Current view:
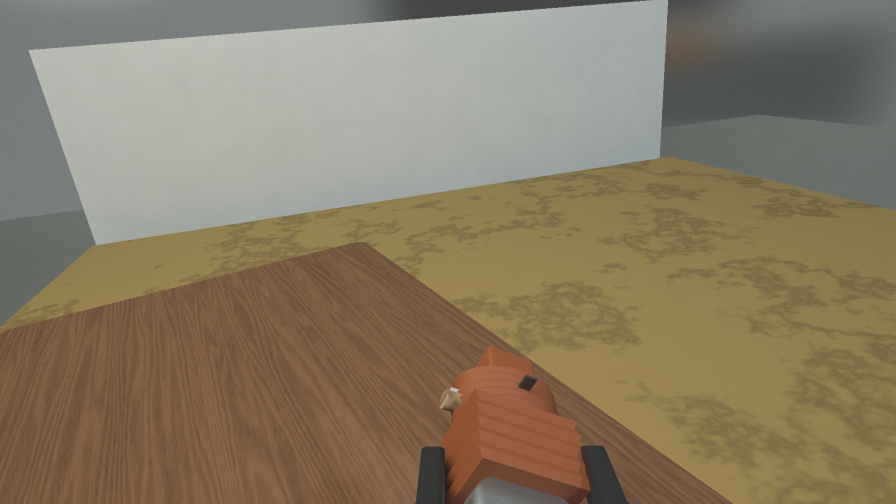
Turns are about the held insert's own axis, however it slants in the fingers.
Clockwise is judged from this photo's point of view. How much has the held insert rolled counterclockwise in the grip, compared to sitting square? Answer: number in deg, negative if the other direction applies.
-26

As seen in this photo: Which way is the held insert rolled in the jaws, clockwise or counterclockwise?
Clockwise

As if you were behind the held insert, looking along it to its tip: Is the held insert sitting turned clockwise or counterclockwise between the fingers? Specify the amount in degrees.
Clockwise, 26°

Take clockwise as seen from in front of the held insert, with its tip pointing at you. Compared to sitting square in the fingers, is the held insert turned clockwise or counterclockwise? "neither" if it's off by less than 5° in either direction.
Counterclockwise
